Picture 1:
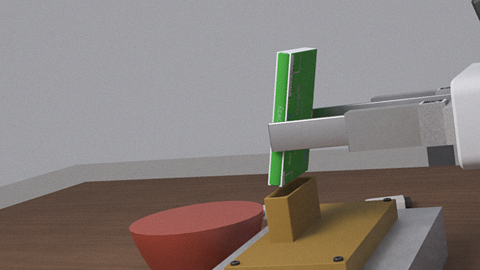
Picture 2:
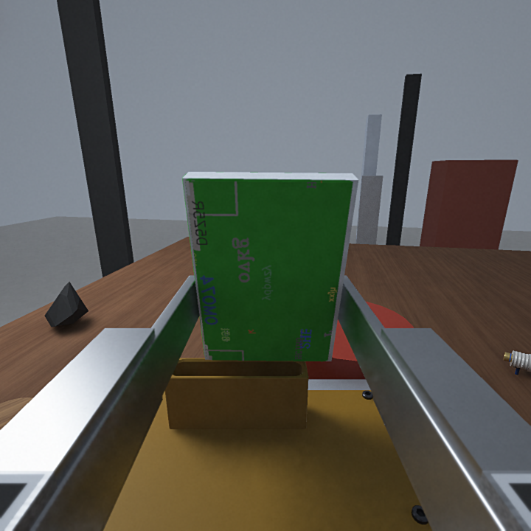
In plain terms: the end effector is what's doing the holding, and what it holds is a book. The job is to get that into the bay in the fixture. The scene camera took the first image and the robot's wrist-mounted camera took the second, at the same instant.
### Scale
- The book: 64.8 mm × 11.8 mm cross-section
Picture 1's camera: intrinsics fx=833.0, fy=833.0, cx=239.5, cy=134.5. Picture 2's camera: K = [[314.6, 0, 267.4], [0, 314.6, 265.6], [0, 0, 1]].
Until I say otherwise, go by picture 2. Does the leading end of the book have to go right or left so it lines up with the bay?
Left
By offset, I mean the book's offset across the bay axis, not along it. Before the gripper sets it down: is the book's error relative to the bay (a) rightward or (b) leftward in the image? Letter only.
a
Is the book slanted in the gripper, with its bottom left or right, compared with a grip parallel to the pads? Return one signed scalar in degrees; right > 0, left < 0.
0
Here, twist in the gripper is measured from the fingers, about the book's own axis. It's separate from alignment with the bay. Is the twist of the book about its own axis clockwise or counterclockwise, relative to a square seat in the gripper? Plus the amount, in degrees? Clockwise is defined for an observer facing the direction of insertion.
1° clockwise
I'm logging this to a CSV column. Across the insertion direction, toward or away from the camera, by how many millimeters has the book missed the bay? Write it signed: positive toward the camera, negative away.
-4.9
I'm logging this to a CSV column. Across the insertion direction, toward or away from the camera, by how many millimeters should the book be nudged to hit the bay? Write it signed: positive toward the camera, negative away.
4.9
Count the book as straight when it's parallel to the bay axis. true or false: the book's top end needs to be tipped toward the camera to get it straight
false
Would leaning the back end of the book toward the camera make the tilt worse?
Yes
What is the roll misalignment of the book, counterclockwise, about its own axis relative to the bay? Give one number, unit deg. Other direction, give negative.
-1
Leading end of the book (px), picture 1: (288, 176)
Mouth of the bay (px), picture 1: (291, 186)
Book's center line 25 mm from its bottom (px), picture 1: (291, 142)
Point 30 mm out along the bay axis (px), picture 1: (285, 144)
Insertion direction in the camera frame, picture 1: [0.14, 0.98, 0.11]
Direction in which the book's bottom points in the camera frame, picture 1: [-0.06, 0.98, 0.18]
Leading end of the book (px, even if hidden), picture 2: (267, 353)
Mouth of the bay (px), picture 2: (237, 367)
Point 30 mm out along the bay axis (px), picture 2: (235, 313)
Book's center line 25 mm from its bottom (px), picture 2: (267, 315)
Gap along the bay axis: 4.3 mm
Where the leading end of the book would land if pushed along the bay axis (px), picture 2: (267, 360)
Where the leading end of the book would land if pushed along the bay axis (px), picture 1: (289, 182)
